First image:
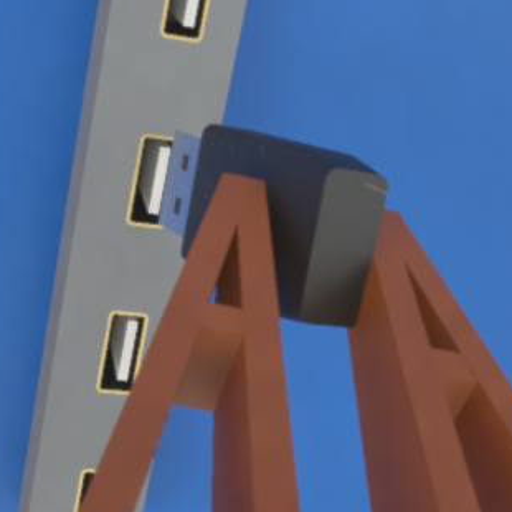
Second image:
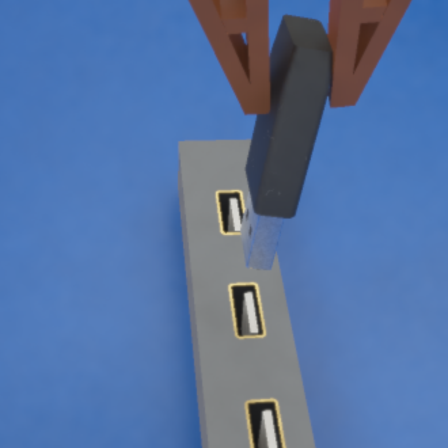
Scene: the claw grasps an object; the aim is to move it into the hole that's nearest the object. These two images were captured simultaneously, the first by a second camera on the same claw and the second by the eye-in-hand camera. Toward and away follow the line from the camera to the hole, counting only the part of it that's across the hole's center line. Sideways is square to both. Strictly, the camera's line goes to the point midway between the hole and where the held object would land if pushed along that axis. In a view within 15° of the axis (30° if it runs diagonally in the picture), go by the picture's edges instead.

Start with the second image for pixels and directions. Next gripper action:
Tilt the object's rear end 6 deg left and 13 deg toward the camera, pivoting on its tip. Twist it 3 deg counterclockwise, as seen from its rear end. Shift the object 0.45 cm toward the camera. Then slide it straight in.
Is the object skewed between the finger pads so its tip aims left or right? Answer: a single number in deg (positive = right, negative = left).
-15
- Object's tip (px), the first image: (182, 179)
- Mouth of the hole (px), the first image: (153, 181)
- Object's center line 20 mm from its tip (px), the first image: (247, 207)
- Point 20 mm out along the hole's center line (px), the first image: (177, 236)
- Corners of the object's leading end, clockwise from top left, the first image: (174, 129), (207, 135), (190, 228), (157, 224)
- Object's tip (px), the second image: (254, 250)
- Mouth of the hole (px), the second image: (246, 309)
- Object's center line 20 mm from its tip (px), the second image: (278, 152)
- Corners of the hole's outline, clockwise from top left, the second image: (230, 285), (255, 284), (263, 335), (237, 336)
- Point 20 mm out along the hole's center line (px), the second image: (254, 234)
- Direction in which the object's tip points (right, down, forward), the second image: [-0.20, 0.80, 0.56]
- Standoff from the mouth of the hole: 1.15 cm
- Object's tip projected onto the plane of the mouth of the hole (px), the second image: (250, 291)
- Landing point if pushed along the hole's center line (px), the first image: (168, 152)
